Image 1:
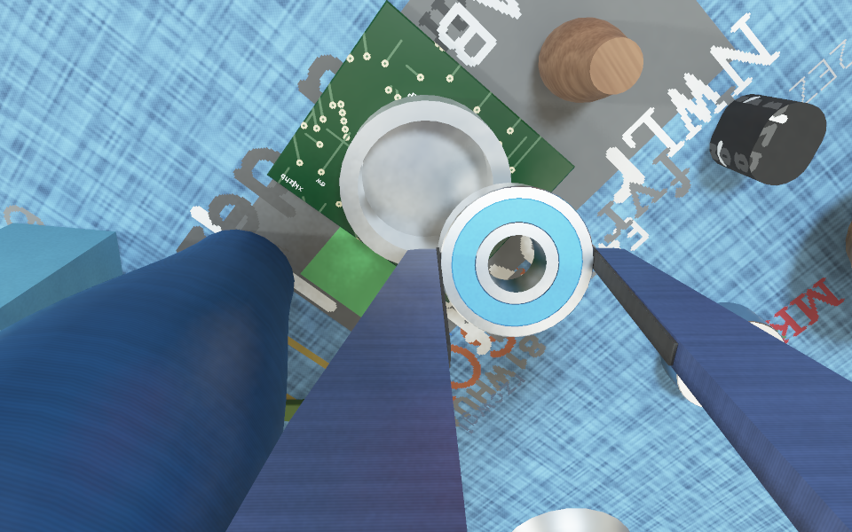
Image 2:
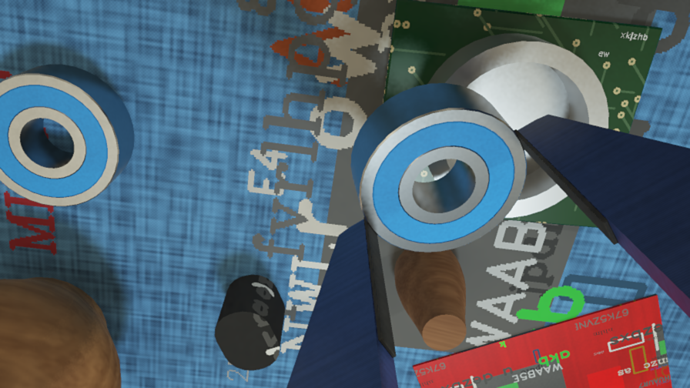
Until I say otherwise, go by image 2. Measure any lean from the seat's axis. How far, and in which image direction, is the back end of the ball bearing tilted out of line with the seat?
7° to the right
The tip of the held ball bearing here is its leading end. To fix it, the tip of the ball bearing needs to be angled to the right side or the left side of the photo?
It needs to be angled to the right side.
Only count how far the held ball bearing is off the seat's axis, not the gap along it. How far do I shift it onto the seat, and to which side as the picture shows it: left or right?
25 mm to the right
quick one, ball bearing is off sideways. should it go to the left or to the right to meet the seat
to the right
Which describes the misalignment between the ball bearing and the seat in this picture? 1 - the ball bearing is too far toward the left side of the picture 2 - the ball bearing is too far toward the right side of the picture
1
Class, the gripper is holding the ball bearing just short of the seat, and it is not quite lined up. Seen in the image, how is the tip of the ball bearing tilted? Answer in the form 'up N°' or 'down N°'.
up 10°
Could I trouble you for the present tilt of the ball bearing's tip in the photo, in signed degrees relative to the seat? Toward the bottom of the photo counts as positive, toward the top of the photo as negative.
-10°
